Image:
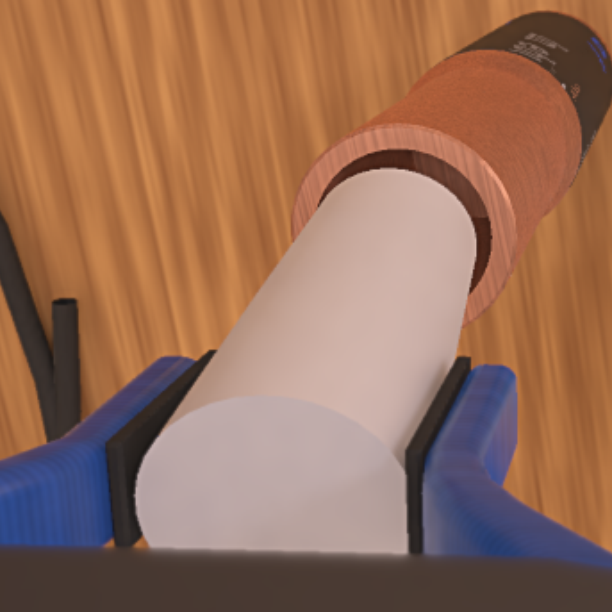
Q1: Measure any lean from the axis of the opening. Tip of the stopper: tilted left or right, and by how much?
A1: Left by 3°
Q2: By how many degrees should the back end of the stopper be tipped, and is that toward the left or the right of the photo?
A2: 3°, toward the left.
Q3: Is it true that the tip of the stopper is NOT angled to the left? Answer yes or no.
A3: no
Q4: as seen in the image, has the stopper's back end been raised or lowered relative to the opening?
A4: it's been lowered.
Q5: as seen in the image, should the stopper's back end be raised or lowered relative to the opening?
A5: it should be raised.
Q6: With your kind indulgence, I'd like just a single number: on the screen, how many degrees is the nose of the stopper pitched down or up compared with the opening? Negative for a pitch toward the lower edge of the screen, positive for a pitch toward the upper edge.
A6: +10°
